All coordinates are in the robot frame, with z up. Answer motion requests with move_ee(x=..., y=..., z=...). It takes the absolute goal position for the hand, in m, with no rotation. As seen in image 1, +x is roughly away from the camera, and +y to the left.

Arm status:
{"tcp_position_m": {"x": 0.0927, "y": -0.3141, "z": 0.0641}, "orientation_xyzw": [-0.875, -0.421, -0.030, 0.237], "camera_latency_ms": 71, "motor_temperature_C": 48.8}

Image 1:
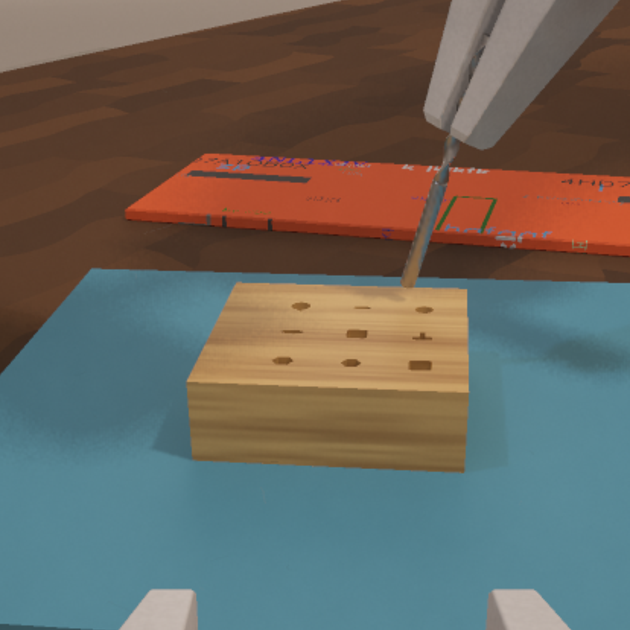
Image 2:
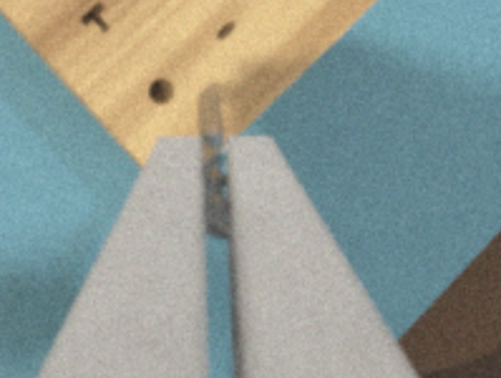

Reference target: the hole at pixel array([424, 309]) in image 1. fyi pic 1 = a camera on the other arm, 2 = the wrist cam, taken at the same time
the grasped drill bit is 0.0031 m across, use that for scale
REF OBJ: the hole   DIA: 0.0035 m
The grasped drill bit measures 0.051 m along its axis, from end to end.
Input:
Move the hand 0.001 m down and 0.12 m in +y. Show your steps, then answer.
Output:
Now at {"x": 0.0927, "y": -0.3141, "z": 0.0641}
Move by {"x": 0.0000, "y": 0.1200, "z": -0.0010}
x: 0.0927 + 0.0000 = 0.0927
y: -0.3141 + 0.1200 = -0.1941
z: 0.0641 - 0.0010 = 0.0631
Answer: move_ee(x=0.0927, y=-0.1941, z=0.0631)
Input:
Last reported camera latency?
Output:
71 ms
